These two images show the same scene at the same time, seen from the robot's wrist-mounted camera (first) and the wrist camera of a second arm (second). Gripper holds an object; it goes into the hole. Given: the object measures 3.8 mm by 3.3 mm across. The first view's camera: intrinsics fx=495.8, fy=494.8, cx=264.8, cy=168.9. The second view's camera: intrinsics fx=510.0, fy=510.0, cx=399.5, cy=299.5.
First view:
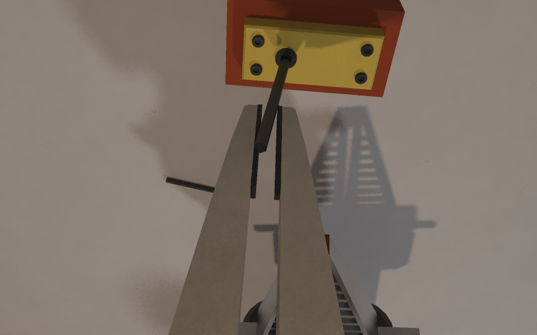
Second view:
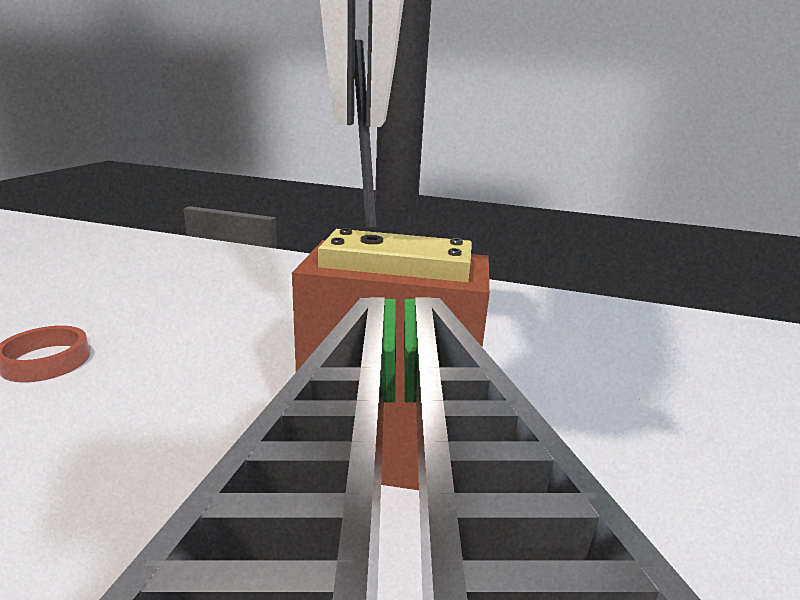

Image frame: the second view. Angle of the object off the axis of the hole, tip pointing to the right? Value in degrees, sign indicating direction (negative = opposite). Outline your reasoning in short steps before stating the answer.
Tip at (371, 227)
50 mm back along its center line: (359, 73)
If it were straight, that would be at (375, 72)
The difference has a component of 15.7 px to the left
At about 3.16 px/mm, that's 15.7 / 3.16 = 5.0 mm
Its back end leans asin(5.0 / 50) = 6° that way, so its tip points to the right
Answer: 6
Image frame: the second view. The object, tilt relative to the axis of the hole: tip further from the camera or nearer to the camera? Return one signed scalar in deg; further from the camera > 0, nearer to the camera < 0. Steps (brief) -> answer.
If it were straight, the object would be seen about 74° from end-on
It's seen about 79° from end-on
Its back end leans 79 - 74 = 5° further from the camera, so its tip points nearer to the camera
Answer: -5
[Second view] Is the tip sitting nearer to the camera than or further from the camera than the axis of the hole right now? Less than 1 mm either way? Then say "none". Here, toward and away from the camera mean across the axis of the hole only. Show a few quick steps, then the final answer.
The second view: tip at (371, 227), hole at (371, 238)
The first view: tip at (284, 63), hole at (285, 59)
Let g be the gap along the axis, d the offset away from the second view's camera, and s the offset to the right in the second view
s ≈ -0.3 mm
In the second view it looks 3.9 mm out along the axis: 0.95 g + 0.3 d = 3.9
In the first view it looks 1.5 mm out along the axis: 0.46 g - 0.88 d - 0.09 s = 1.5
Solving: g = 4.0 mm, d = 0.4 mm
Answer: none
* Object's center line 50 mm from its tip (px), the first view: (265, 130)
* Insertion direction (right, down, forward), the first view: [0.04, -0.64, 0.77]
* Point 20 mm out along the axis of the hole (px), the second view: (373, 181)
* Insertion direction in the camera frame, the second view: [-0.05, 0.91, 0.41]
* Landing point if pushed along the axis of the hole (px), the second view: (370, 237)
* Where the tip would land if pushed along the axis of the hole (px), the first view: (284, 58)
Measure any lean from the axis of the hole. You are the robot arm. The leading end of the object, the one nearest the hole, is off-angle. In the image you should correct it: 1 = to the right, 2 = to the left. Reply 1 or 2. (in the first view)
2
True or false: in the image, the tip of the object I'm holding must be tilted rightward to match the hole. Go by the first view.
False
